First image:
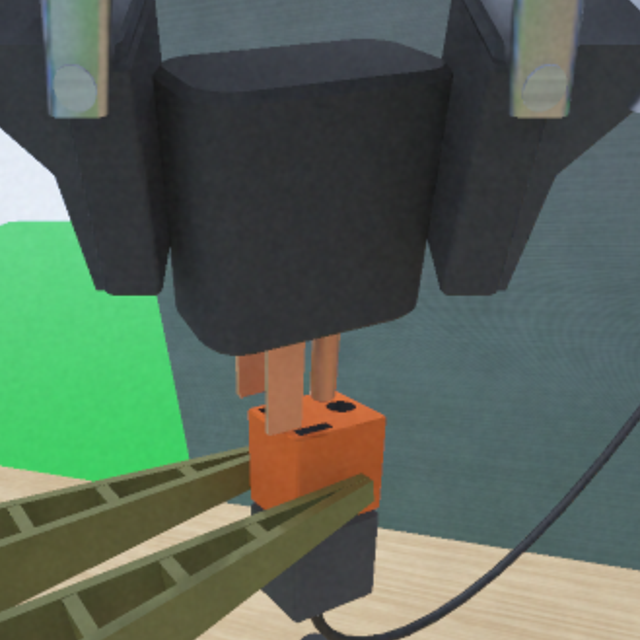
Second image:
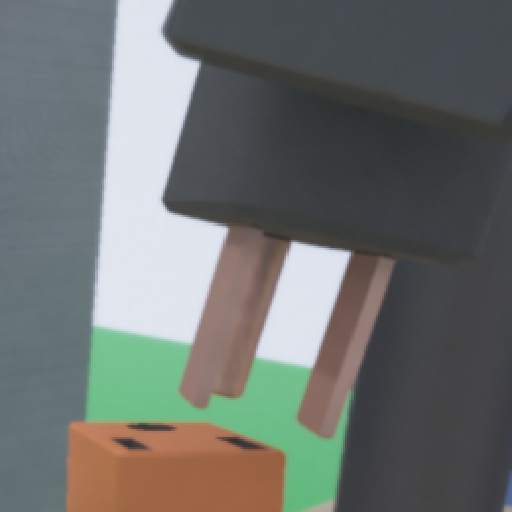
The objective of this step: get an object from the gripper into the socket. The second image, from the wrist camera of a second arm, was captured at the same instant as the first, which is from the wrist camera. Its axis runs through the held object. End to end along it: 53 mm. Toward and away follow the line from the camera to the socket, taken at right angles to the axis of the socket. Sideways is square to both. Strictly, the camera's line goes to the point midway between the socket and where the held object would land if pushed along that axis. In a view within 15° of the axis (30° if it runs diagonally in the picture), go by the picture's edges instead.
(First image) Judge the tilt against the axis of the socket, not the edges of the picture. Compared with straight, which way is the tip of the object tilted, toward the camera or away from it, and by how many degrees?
Away from the camera, 13.7°
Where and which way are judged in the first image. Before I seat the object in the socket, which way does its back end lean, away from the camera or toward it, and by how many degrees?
Toward the camera, by 13.7 degrees.
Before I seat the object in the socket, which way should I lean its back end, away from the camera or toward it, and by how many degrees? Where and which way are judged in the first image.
Away from the camera, by 13.7 degrees.
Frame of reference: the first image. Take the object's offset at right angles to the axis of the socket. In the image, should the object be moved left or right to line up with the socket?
Right
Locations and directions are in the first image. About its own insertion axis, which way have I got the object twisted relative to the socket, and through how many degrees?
Clockwise, through 6.7 degrees.
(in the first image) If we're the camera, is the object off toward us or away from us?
toward us
